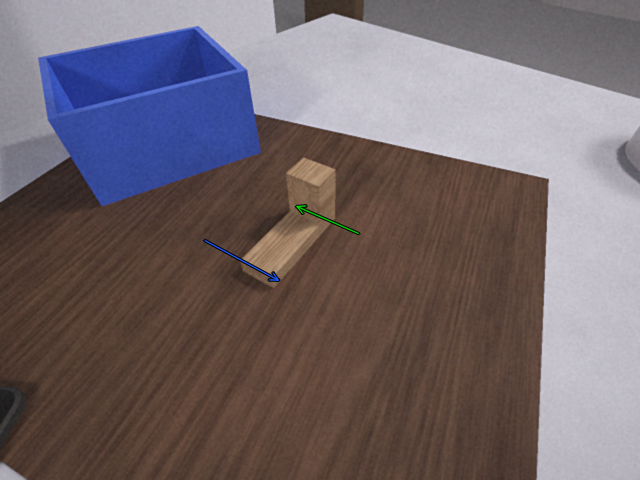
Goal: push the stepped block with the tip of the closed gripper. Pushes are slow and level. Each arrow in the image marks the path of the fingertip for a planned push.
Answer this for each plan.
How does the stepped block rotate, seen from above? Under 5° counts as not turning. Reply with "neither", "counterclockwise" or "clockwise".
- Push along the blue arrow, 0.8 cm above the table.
counterclockwise
